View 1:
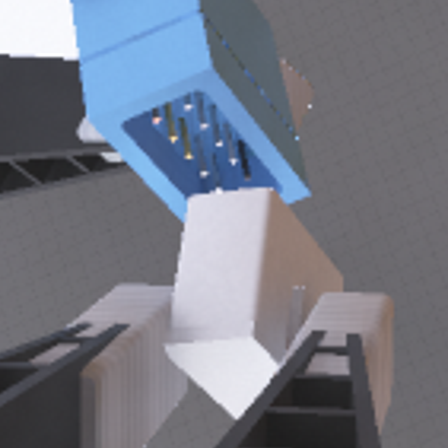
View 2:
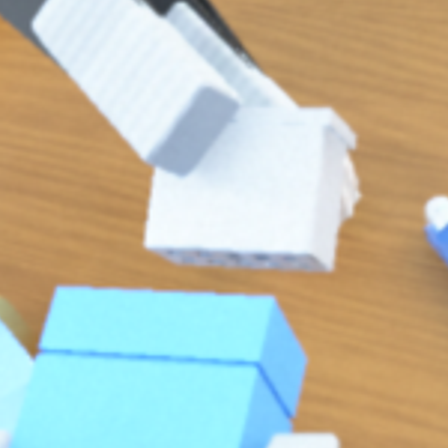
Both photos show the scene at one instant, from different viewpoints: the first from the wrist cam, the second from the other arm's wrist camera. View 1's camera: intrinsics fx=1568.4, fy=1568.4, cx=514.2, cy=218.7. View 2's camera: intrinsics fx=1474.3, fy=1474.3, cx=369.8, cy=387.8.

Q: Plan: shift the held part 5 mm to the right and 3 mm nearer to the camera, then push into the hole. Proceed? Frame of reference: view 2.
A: No. That move goes the wrong way. Swing the held part's tail end 6.6° to the right and 17.0° further from the camera, pivoting on its leading end. Move the held part 5 mm to the left and 3 mm nearer to the camera. Then push it straight in.

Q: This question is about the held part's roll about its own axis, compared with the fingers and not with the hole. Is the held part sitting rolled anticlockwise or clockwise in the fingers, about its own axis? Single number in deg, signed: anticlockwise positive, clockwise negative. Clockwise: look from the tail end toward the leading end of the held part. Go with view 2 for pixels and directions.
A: +16.0
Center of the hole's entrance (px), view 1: (205, 159)
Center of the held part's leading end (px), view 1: (269, 238)
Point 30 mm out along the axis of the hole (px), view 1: (245, 359)
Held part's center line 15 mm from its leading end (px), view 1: (255, 350)
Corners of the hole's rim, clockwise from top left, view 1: (117, 123), (202, 87), (286, 191), (209, 224)
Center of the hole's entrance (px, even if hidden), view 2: (184, 323)
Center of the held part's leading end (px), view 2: (238, 259)
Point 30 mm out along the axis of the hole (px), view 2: (232, 134)
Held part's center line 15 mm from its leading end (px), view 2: (252, 153)
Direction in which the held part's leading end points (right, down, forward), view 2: [-0.11, 0.99, -0.12]
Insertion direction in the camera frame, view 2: [-0.17, 0.89, -0.41]
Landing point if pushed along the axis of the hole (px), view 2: (218, 342)
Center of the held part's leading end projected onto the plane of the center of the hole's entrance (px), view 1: (252, 158)

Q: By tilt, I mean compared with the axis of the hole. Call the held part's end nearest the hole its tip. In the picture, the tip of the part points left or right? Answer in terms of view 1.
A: right

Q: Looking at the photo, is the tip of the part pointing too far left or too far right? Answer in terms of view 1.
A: It's pointing too far right.
